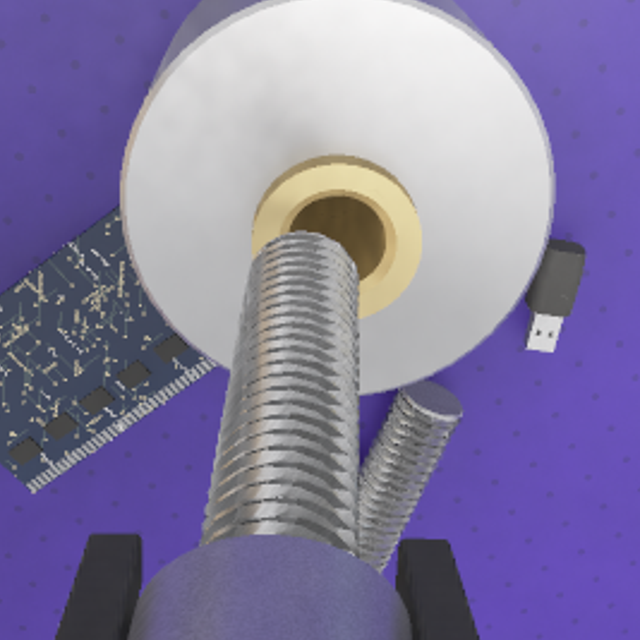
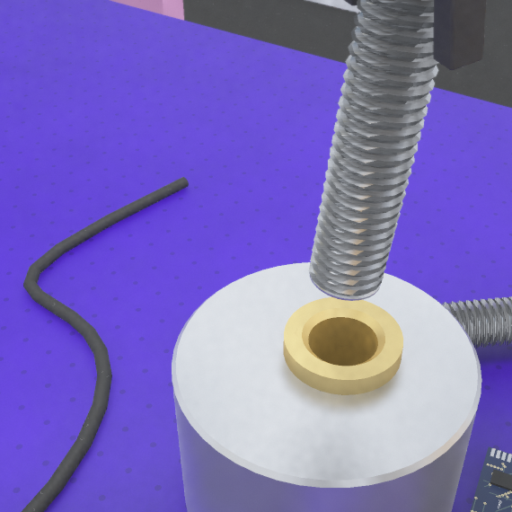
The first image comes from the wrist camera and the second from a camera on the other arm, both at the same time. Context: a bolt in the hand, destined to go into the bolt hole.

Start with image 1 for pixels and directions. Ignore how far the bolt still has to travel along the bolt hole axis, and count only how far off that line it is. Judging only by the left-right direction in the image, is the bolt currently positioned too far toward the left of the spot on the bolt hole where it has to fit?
Yes

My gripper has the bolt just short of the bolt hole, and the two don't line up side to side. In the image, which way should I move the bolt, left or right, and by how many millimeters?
Right, 7.1 mm

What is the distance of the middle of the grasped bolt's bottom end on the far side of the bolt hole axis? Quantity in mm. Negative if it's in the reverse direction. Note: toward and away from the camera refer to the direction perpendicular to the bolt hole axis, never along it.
-7.3

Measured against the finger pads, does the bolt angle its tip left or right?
Right

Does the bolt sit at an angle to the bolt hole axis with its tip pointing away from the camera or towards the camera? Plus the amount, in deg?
5 deg towards
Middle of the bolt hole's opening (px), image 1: (337, 245)
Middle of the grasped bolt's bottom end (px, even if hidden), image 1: (303, 278)
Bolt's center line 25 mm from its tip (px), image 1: (296, 356)
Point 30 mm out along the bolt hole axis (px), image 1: (345, 309)
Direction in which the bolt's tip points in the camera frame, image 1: [0.00, -0.50, 0.87]
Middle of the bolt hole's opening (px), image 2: (343, 335)
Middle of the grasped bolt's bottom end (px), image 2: (344, 277)
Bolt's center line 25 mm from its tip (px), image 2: (362, 199)
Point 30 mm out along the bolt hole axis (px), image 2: (350, 256)
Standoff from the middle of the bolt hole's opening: 30.5 mm
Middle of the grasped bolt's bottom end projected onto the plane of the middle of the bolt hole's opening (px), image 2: (338, 359)
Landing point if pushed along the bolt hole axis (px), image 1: (300, 216)

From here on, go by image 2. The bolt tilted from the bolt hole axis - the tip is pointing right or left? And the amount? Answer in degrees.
6 deg left

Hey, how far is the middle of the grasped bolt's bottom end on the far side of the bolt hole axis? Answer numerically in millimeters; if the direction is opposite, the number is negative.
-10.1
